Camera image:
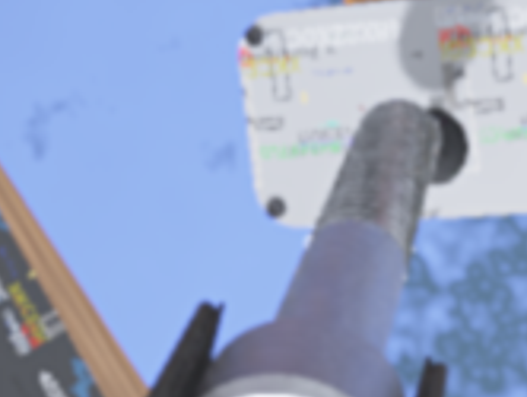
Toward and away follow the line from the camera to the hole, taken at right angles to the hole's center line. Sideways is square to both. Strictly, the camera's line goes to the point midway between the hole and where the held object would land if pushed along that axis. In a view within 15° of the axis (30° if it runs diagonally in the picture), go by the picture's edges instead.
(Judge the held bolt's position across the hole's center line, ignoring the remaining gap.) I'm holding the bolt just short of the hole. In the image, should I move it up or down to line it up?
down
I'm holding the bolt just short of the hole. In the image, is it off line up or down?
up
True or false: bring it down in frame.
True
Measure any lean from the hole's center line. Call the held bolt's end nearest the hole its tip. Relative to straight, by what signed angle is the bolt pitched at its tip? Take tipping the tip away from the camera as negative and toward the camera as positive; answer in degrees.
-3°
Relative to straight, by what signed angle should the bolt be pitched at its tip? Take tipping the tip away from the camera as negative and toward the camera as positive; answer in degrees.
+3°
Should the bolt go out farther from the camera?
Yes
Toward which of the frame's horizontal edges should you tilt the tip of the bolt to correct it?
Toward the bottom edge
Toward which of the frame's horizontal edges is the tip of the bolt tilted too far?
Toward the top edge
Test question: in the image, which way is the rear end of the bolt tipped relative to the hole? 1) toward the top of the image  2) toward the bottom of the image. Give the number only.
2
